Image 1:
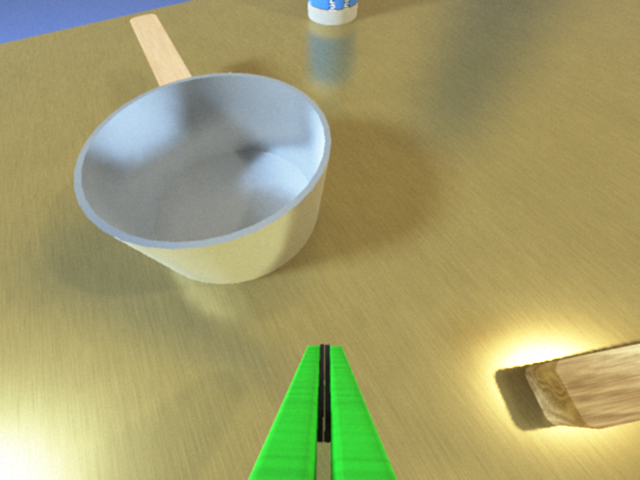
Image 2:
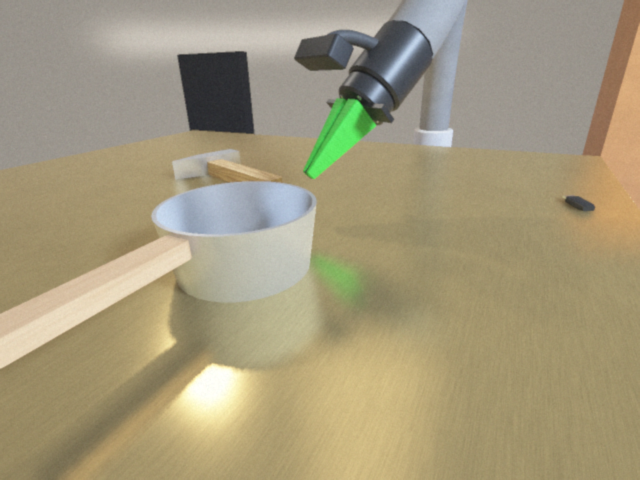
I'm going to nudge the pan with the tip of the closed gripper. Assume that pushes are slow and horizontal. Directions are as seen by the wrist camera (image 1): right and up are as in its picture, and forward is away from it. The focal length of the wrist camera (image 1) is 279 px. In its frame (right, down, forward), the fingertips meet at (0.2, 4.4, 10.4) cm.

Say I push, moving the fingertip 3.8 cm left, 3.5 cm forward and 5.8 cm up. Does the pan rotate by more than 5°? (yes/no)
no
